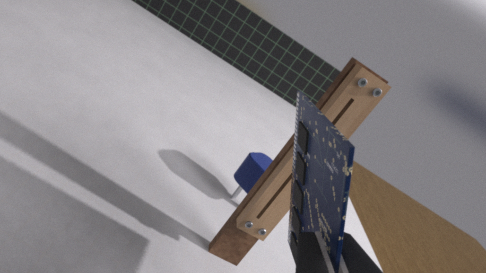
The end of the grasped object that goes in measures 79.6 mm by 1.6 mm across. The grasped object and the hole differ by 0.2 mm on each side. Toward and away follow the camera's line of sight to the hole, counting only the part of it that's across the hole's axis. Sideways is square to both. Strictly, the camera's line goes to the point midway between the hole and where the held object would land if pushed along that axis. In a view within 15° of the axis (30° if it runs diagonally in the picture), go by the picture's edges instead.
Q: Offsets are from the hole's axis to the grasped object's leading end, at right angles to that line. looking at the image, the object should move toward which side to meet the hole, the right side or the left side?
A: the right side
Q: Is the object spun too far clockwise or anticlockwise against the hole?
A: anticlockwise
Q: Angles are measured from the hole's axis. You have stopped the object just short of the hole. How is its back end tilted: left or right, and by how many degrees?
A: Right, 4.2°
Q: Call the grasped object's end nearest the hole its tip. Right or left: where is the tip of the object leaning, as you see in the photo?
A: left
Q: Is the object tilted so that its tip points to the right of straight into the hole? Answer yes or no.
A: no
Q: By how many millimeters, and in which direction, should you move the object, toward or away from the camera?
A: 2.6 mm away from the camera
